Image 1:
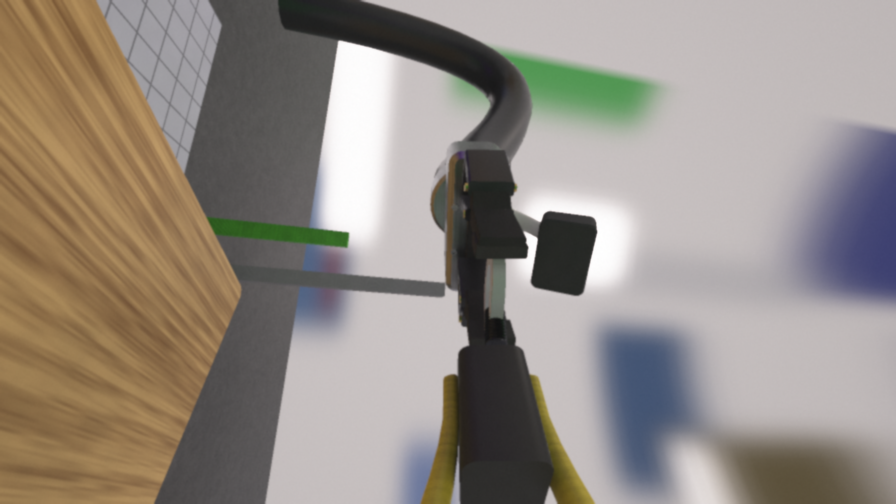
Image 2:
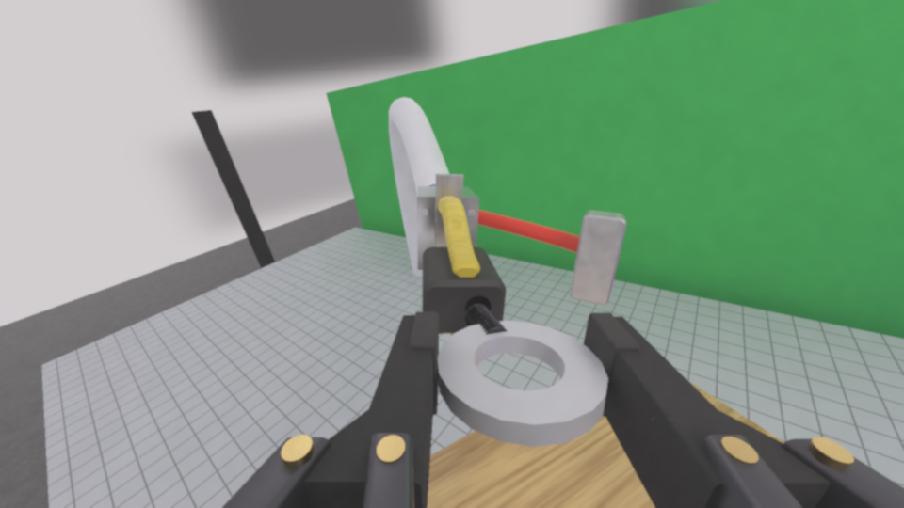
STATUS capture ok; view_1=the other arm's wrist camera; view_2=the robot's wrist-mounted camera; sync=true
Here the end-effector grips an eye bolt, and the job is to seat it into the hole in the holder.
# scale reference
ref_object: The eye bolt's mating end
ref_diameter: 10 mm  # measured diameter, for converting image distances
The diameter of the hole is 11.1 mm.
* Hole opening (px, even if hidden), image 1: (491, 362)
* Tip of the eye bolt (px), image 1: (496, 345)
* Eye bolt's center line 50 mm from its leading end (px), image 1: (492, 266)
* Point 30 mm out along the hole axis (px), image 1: (484, 312)
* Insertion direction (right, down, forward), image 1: [0.00, 0.50, -0.86]
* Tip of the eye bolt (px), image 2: (476, 315)
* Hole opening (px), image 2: (478, 307)
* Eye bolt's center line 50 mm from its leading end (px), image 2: (552, 414)
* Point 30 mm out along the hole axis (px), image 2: (493, 354)
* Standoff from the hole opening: 11.5 mm
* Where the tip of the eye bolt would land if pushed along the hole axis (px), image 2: (472, 300)
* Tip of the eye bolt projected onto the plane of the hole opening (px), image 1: (499, 367)
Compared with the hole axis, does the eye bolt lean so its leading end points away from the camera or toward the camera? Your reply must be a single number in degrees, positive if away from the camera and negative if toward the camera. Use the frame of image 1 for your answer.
10
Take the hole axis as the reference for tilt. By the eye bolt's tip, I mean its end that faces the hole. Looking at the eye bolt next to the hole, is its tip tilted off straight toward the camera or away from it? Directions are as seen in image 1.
Its tip is tilted off away from the camera.
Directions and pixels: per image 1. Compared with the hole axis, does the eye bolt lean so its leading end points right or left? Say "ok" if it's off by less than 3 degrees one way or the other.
Left
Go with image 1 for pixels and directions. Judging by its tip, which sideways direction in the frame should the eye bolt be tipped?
Right
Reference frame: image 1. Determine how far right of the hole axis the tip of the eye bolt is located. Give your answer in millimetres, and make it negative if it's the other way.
2.9
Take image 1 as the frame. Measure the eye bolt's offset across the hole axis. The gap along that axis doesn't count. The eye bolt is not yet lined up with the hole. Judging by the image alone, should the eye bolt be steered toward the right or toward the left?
Toward the left
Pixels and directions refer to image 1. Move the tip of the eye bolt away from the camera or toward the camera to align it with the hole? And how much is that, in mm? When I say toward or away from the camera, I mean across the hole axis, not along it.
Toward, 3.2 mm
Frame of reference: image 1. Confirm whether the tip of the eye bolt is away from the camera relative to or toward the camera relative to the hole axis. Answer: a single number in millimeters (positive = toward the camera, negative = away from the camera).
-3.2
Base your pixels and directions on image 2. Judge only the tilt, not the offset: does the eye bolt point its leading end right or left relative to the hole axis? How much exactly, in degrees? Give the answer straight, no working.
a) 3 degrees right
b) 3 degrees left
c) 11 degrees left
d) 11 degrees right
c
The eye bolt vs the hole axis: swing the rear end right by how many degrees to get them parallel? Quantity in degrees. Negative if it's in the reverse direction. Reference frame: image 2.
-11
